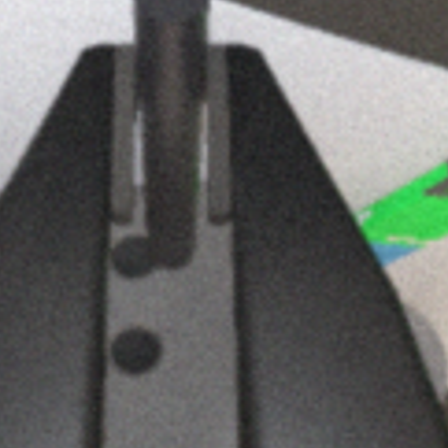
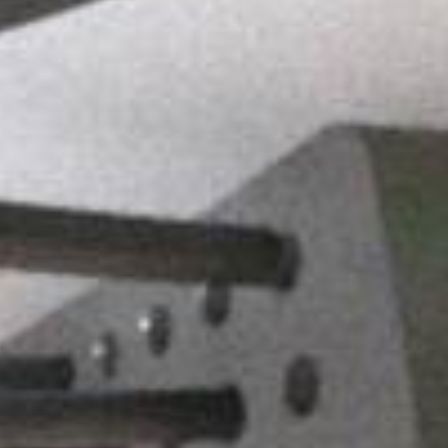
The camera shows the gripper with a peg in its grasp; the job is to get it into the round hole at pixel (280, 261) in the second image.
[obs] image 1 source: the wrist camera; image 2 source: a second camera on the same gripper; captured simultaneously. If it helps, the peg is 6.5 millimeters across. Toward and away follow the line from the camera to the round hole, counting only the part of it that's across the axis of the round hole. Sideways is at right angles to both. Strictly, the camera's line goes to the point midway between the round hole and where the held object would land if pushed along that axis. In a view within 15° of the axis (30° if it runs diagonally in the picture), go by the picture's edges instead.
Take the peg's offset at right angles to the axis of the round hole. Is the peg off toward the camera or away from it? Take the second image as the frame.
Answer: toward
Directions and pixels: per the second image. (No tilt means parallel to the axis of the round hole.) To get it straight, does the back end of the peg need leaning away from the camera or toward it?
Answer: Away from the camera
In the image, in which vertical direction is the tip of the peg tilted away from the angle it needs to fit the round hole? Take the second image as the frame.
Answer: Down
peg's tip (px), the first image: (171, 248)
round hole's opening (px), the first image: (133, 254)
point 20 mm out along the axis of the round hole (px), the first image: (106, 206)
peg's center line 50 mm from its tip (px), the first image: (171, 75)
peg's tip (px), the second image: (263, 257)
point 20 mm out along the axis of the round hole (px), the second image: (127, 258)
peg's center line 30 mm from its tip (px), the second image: (23, 237)
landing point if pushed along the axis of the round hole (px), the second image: (314, 257)
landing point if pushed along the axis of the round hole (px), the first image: (178, 263)
